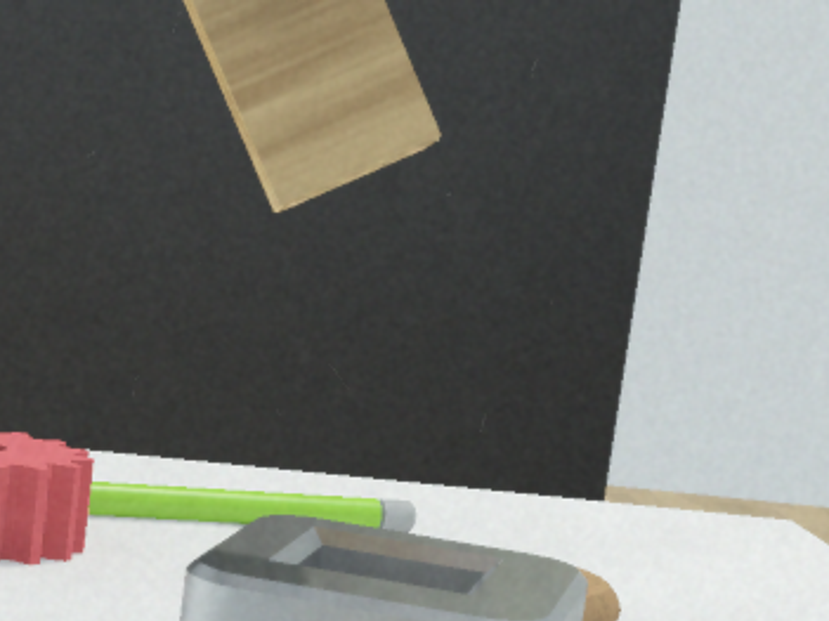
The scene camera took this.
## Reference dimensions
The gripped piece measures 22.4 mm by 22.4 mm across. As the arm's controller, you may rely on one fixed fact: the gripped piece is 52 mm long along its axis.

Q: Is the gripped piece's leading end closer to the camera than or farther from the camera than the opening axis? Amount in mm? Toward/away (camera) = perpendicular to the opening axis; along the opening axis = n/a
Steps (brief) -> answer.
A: Tip at (355, 177), opening at (389, 559)
Gap along the axis ≈ 50.0 mm
Pushed straight in, it lands at (307, 545)
Its miss has a component of 3.0 px farther from the camera
Scale that way ≈ 1.47 px/mm
Offset = 3.0 / 1.47 = 2.0 mm
=> 2.0 mm farther

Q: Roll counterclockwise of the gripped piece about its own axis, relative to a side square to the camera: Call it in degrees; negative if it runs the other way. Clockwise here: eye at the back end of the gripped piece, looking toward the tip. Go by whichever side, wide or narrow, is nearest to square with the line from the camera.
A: 5

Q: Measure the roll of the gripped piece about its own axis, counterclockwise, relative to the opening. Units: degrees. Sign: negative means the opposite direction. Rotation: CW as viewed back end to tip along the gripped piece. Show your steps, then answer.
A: Across its tip, its midline runs from (277, 211) to (433, 143)
Matched to the opening, that would run from (280, 210) to (432, 143)
So it's rolled about 17° counterclockwise
=> 17

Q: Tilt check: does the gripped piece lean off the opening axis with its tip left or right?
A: Right

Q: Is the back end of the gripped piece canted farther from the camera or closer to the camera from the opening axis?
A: Farther

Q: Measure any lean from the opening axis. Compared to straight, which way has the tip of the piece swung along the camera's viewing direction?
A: Toward the camera

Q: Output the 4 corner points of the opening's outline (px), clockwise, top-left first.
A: (285, 559), (324, 531), (487, 558), (459, 589)

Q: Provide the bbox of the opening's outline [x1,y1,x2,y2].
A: [285, 531, 487, 589]

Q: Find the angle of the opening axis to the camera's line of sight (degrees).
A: 78

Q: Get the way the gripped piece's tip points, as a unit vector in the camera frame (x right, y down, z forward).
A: [0.40, 0.91, 0.10]

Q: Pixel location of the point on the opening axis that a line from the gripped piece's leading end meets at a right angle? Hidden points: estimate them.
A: (440, 188)
